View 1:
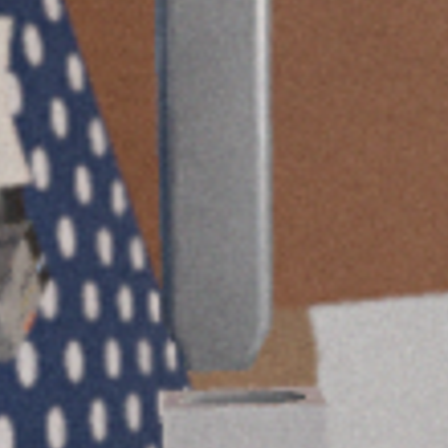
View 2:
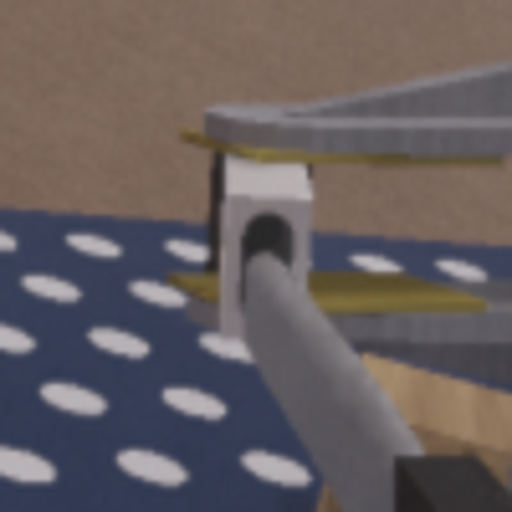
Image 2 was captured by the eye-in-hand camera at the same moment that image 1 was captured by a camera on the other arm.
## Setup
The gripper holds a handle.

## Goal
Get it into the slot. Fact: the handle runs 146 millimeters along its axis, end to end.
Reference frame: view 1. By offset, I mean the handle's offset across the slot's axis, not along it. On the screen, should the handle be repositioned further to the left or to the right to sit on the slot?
It should be repositioned further to the right.

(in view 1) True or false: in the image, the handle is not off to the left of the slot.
False

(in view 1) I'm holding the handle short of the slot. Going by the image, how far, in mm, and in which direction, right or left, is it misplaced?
1.9 mm, left

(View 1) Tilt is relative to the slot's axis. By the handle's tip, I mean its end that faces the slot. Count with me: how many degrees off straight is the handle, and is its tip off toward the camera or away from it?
7.4 degrees, away from the camera.

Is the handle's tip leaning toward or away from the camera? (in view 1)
It's leaning away from the camera.

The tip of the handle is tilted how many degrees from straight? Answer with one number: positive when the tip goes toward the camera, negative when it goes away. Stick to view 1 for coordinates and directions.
-7.4°
